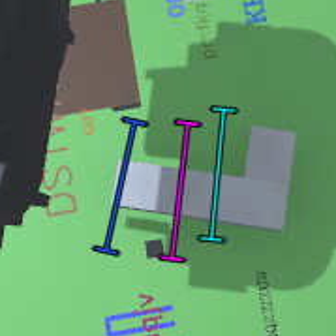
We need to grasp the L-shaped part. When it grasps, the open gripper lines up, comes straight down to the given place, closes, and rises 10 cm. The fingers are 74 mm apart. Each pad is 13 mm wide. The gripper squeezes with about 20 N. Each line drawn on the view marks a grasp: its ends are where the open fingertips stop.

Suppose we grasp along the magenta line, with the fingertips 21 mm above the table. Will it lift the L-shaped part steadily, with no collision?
No
